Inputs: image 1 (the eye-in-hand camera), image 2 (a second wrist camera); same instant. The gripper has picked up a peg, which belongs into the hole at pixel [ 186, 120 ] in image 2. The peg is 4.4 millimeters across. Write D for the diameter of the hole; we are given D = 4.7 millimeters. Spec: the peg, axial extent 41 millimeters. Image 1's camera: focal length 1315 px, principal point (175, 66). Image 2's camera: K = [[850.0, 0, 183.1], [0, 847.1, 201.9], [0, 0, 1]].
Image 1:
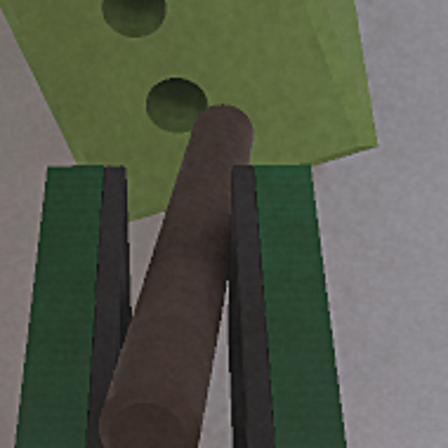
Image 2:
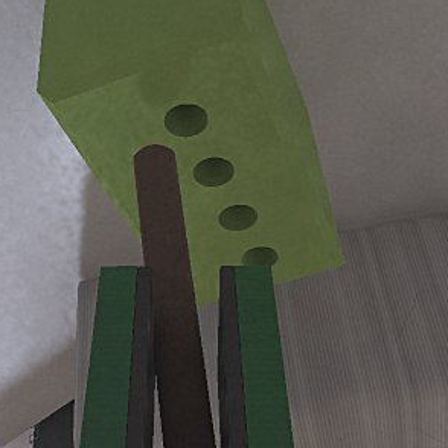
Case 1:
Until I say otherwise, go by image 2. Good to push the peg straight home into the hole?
No. Tilt the peg's rear end 3° left and 11° toward the camera, pivoting on its leading end. Shift the peg 4 mm right. Then guide it straight in.
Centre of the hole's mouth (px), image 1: (177, 105)
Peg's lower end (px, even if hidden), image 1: (223, 131)
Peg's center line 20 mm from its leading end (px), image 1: (195, 242)
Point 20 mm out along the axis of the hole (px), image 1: (158, 258)
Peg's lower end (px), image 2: (153, 154)
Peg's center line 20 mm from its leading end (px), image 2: (175, 331)
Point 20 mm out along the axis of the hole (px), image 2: (199, 266)
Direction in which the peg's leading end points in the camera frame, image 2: [-0.12, -0.84, 0.54]
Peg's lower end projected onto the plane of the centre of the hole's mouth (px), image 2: (152, 125)
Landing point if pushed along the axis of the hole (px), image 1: (225, 101)
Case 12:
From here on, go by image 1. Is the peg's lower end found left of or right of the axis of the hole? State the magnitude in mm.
Right, 4 mm
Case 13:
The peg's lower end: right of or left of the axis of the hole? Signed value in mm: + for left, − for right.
-4
